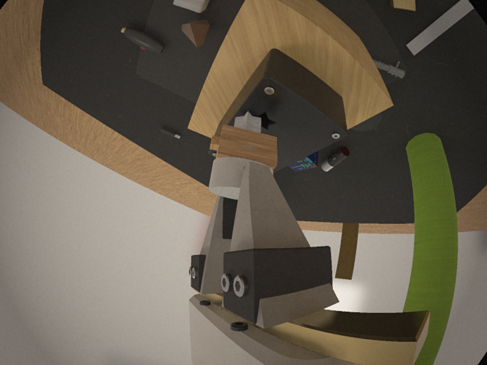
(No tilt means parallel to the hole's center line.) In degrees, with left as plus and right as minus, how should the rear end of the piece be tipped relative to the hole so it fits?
+8°
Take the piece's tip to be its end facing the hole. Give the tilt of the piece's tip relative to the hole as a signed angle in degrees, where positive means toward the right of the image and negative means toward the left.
-8°
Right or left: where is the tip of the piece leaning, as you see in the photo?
left
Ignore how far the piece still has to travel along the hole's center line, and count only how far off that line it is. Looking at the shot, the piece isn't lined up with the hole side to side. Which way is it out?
Left
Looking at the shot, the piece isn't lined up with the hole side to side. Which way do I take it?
Right
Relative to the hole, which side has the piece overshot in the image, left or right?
Left
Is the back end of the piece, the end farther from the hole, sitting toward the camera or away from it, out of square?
Toward the camera
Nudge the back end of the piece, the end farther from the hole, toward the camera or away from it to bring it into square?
Away from it
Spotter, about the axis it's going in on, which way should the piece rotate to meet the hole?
Clockwise
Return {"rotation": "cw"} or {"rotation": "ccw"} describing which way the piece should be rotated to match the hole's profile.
{"rotation": "cw"}
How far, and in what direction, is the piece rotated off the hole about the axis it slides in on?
12 degrees counterclockwise
